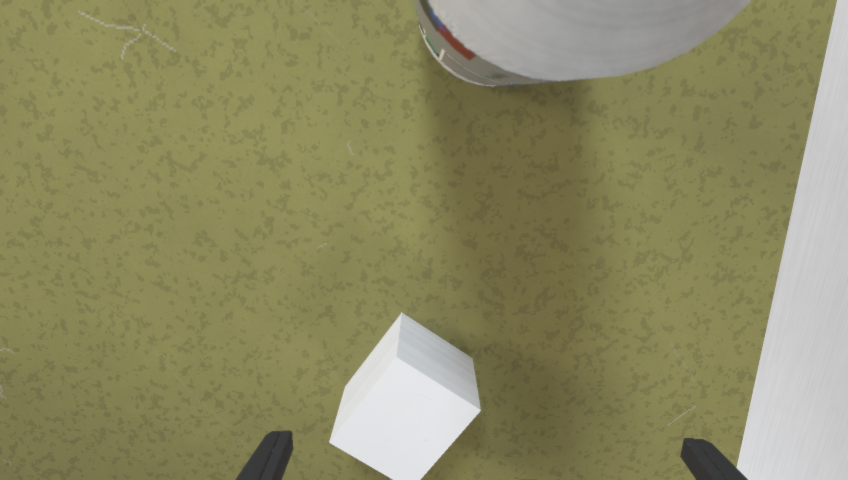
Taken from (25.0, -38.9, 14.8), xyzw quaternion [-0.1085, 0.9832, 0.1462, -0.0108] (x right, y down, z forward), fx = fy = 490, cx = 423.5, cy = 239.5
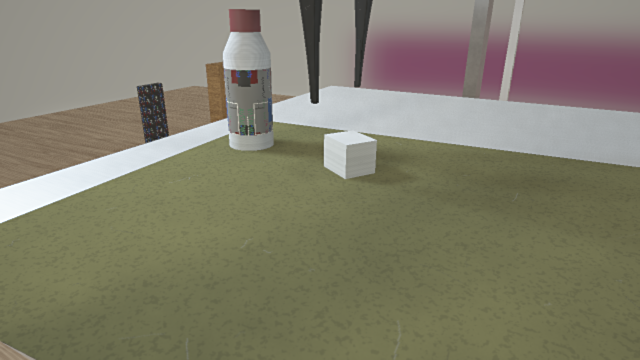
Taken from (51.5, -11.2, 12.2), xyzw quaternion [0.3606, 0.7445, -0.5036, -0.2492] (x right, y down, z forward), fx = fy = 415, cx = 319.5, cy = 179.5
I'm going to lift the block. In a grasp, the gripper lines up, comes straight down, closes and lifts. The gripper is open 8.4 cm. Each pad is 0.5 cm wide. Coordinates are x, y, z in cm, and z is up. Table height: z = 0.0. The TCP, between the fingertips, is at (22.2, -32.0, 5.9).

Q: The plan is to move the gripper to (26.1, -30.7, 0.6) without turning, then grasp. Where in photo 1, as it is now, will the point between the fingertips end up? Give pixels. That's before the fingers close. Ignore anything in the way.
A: (338, 340)

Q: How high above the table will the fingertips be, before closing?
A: 0.6 cm

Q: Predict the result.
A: It slips out as the fingers close.

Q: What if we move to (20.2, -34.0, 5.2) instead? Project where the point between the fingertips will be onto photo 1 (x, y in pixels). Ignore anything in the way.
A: (591, 366)

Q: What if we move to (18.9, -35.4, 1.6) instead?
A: (609, 262)
